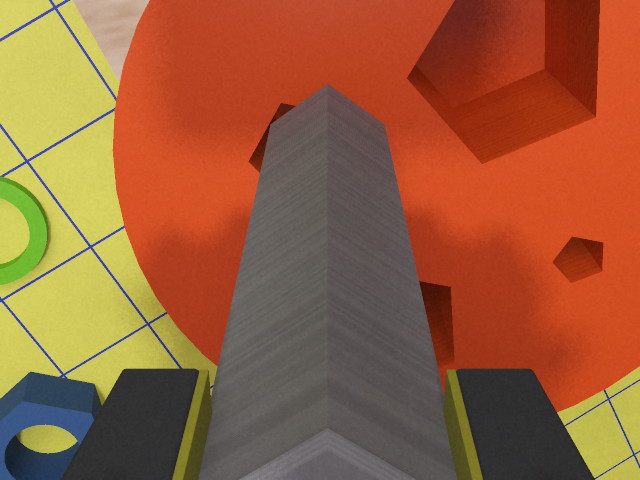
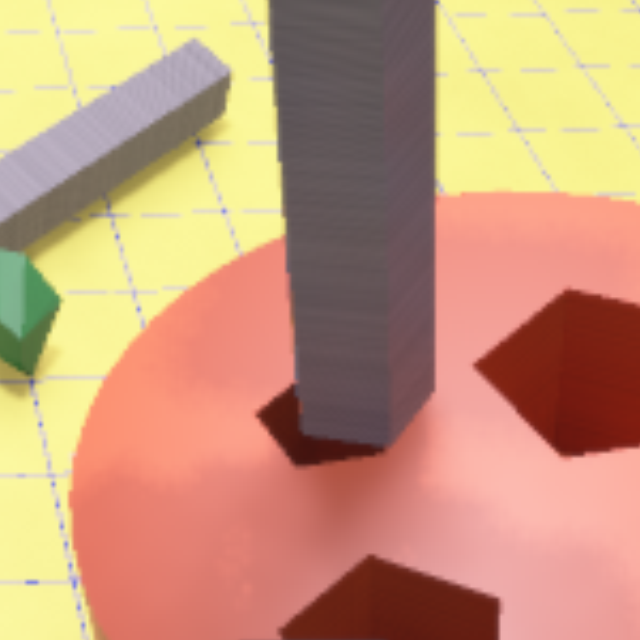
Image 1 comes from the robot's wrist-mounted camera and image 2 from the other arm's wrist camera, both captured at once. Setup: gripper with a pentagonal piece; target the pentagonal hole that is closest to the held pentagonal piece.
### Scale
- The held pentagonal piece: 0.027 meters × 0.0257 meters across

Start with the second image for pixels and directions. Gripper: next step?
Twist the pentagonal piece 24° counterclockwise, as seen from its back end. Move the pentagonal piece 6.0 mm left and 2.8 mm towards the camera. Then guide it straight in.

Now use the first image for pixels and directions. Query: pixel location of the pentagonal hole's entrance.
(306, 155)

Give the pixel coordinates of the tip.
(327, 140)

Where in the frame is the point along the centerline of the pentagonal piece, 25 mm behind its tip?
(327, 177)

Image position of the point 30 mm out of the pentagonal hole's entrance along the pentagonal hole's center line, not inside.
(303, 203)

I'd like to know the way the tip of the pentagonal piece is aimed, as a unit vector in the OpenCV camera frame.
[0.00, -0.43, 0.90]

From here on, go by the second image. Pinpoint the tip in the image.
(358, 402)

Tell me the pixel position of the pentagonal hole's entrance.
(327, 417)

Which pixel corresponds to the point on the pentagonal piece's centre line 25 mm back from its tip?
(355, 310)

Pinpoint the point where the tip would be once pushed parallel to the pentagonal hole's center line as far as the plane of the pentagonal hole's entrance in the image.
(359, 406)

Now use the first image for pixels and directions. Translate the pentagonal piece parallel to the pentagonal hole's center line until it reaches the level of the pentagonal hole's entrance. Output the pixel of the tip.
(327, 139)
